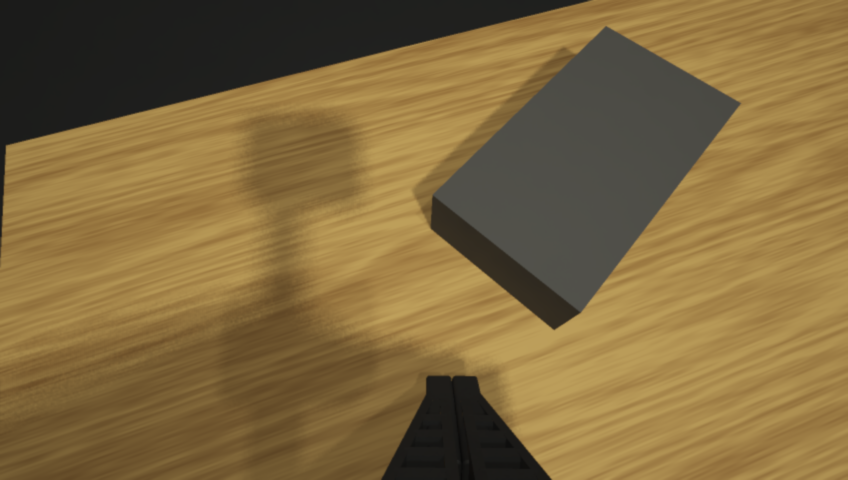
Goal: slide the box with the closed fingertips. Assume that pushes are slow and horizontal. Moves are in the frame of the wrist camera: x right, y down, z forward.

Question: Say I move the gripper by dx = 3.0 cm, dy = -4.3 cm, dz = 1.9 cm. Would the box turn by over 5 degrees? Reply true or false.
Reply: false

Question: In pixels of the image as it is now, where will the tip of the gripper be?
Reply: (531, 250)

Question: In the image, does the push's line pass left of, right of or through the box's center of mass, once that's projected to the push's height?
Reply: Through it

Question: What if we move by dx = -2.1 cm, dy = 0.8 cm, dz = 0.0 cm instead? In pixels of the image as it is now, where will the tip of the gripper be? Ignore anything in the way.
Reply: (384, 414)

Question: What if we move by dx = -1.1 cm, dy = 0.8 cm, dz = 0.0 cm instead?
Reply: (417, 412)
